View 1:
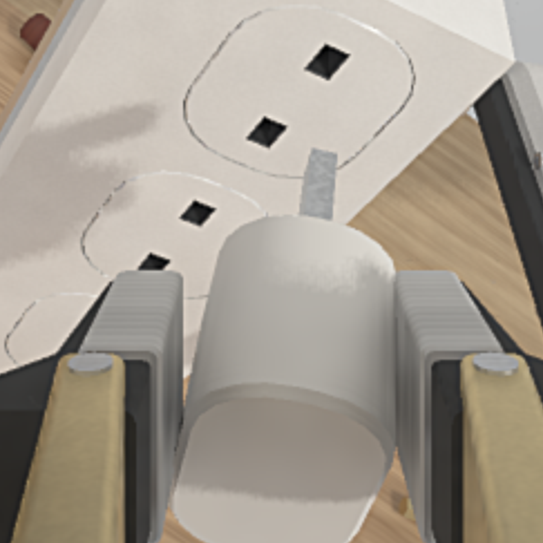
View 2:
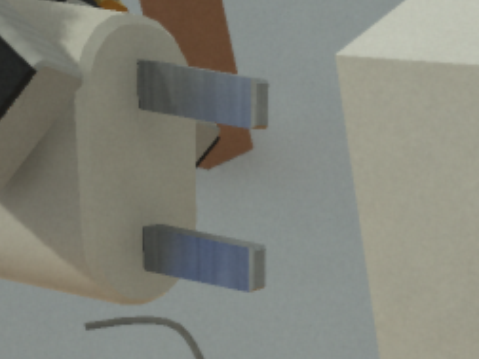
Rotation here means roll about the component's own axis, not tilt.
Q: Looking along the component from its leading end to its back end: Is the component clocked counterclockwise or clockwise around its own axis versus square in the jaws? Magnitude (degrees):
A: counterclockwise, 11°
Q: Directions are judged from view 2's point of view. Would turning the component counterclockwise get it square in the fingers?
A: no
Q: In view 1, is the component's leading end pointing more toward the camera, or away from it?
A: away
